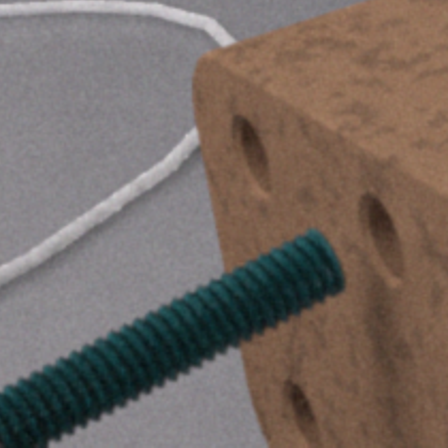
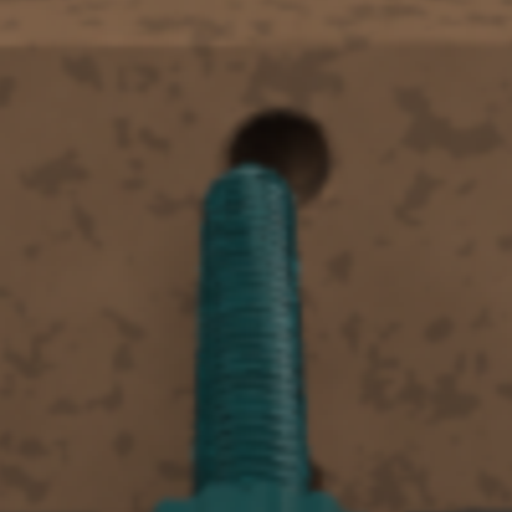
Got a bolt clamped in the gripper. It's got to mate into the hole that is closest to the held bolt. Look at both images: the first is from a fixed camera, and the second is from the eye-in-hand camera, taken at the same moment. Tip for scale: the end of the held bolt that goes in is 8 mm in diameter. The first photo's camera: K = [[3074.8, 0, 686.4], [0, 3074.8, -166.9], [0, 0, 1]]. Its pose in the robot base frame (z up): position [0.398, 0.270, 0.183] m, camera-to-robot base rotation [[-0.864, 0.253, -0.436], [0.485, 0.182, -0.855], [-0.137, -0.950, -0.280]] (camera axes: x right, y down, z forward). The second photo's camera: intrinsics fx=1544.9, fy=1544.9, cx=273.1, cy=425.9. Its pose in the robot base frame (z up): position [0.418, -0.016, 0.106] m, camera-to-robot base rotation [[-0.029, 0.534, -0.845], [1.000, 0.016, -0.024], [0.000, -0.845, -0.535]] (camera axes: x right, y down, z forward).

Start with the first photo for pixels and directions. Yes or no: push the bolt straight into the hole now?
No. Tilt the bolt's rear end 7° toward the top of the picture and 3° nearer to the camera, pivoting on its leading end. Shift the bolt 2.9 mm nearer to the camera. Then guide it straight in.
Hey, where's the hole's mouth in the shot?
x=381, y=240
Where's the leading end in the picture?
x=328, y=259
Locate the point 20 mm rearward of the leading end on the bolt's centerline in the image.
x=162, y=345
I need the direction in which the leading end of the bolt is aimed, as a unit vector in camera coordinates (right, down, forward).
[0.81, -0.39, 0.43]
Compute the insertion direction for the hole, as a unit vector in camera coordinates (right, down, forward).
[0.84, -0.26, 0.47]
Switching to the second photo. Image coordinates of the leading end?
x=248, y=205
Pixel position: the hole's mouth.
x=279, y=167
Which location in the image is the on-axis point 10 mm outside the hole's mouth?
x=281, y=216
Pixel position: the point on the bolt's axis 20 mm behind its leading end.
x=249, y=352
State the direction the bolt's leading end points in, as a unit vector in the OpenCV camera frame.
[-0.02, -0.65, 0.76]
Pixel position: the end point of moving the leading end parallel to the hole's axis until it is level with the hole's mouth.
x=248, y=180
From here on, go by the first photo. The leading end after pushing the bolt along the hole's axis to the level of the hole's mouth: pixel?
x=372, y=243
